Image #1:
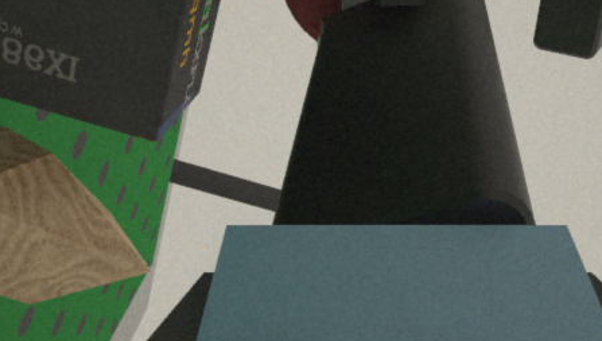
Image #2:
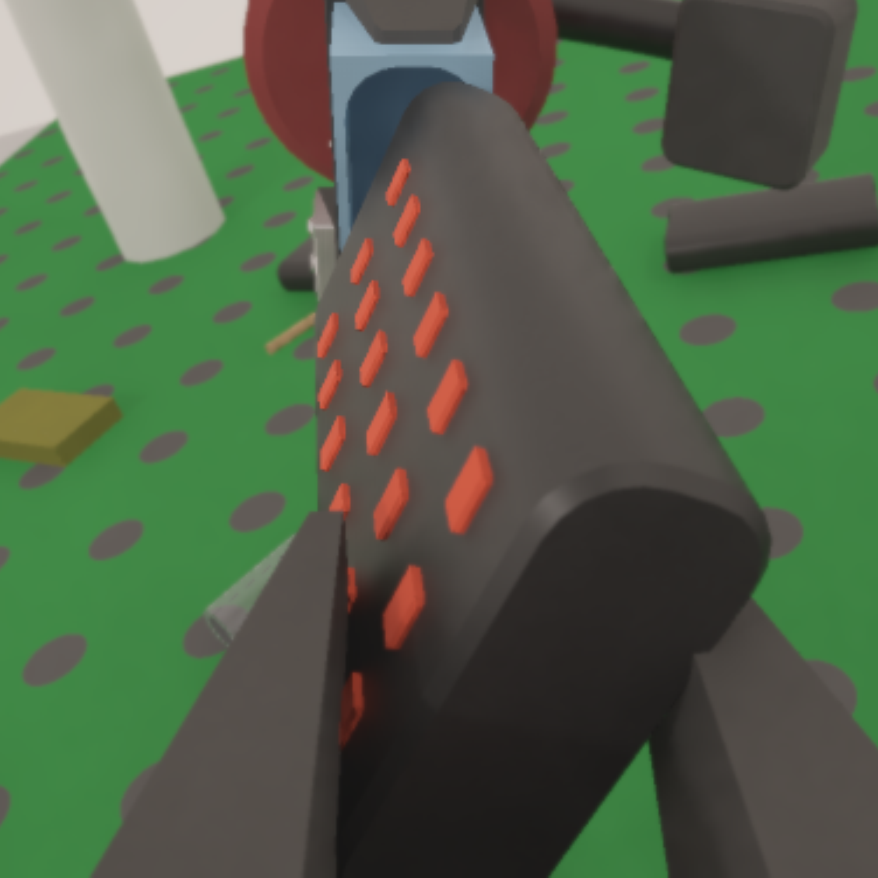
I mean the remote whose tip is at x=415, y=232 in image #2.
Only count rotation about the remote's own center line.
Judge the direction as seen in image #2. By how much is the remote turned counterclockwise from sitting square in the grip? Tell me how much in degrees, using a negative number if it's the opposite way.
-24

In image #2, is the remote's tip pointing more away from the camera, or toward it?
away

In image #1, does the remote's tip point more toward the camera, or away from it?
toward

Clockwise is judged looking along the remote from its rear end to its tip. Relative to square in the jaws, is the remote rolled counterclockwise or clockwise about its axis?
clockwise

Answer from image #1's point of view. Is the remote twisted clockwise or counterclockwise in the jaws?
counterclockwise
